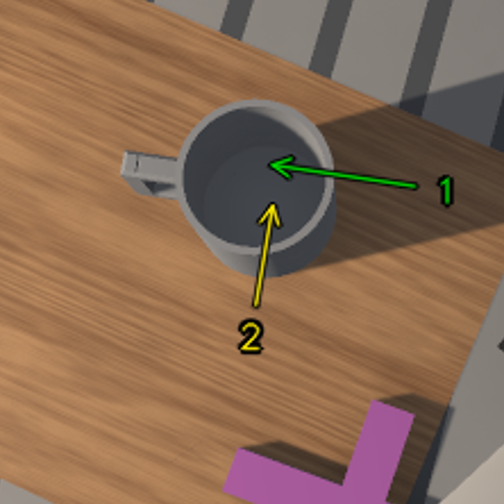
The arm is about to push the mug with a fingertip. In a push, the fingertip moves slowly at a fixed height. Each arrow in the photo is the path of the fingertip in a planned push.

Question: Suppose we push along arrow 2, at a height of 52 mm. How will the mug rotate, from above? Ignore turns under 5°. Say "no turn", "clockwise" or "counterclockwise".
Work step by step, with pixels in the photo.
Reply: The push goes from (255, 305) to (272, 205).
In the photo, it goes mostly up.
The center of mass is at (249, 194). Projected to the push's height, it's at (246, 186).
The push's line passes right of the center of mass.
Pushing up, right of the center of mass, turns it counterclockwise.
Answer: counterclockwise
